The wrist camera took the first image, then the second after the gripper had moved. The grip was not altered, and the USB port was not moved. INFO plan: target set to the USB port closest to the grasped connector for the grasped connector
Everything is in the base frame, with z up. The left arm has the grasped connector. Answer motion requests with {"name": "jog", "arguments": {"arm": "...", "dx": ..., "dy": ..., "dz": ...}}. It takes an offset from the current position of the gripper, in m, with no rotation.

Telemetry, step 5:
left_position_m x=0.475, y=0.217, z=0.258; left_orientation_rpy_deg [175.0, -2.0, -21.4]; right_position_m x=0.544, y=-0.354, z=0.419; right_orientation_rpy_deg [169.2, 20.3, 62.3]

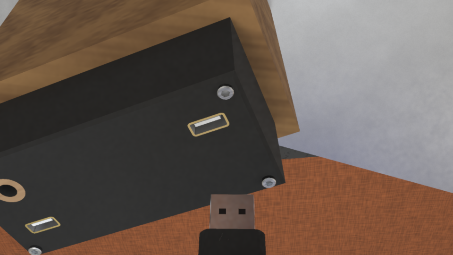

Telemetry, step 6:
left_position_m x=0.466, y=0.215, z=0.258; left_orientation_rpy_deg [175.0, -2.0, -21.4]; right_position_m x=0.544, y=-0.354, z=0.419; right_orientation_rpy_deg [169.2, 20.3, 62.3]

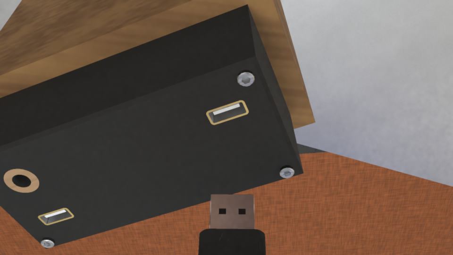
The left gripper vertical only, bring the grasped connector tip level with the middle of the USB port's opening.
{"name": "jog", "arguments": {"arm": "left", "dx": 0.000, "dy": 0.000, "dz": -0.039}}

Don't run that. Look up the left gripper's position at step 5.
x=0.475, y=0.217, z=0.258
